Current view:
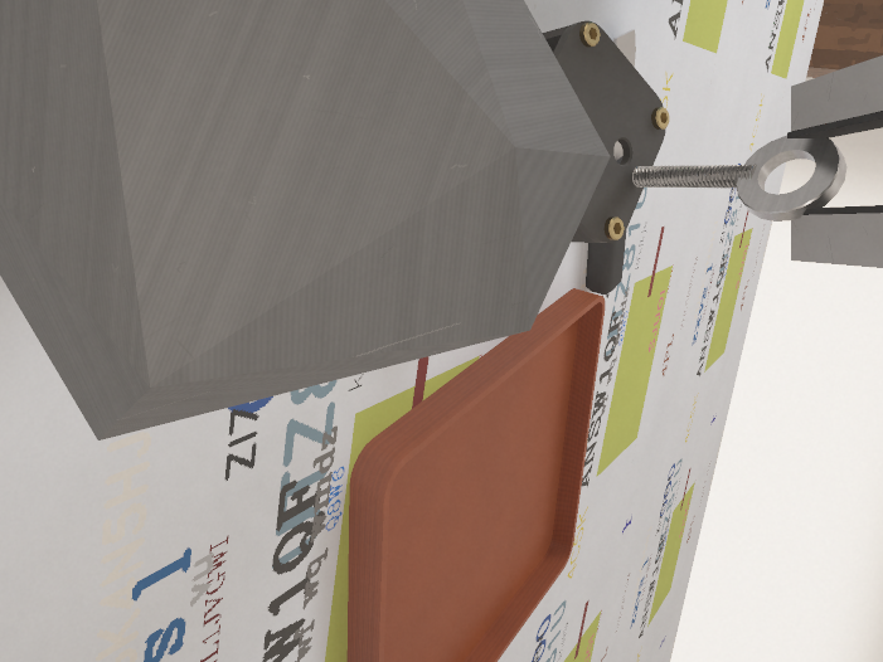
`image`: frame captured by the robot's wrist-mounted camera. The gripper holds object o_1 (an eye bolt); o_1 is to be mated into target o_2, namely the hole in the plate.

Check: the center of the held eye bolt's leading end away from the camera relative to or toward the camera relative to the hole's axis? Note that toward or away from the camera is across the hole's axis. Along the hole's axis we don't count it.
Away

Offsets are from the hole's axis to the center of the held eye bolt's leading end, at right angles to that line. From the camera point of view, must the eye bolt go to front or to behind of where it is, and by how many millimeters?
To front, 4.1 mm

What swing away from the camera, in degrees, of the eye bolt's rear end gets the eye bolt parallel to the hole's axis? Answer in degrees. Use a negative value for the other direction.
0

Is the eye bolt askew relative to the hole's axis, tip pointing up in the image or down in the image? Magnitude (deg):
Up, 3°

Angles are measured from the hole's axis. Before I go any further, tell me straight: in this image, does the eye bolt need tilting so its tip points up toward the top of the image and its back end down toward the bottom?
No

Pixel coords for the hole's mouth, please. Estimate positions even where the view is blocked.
[623, 151]

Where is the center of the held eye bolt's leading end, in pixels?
[637, 176]

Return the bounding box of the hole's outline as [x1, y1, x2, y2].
[615, 139, 631, 164]

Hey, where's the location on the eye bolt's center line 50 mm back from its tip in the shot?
[827, 176]

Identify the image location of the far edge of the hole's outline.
[631, 151]

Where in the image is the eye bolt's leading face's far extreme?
[644, 176]

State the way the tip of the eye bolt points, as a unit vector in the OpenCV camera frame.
[-0.56, -0.05, 0.83]

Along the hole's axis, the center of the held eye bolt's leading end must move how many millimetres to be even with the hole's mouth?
1.2 mm

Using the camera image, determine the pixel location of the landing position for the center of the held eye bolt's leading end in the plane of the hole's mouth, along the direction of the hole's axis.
[634, 176]

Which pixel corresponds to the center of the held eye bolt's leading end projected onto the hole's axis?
[627, 151]

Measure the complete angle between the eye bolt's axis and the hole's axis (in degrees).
3°
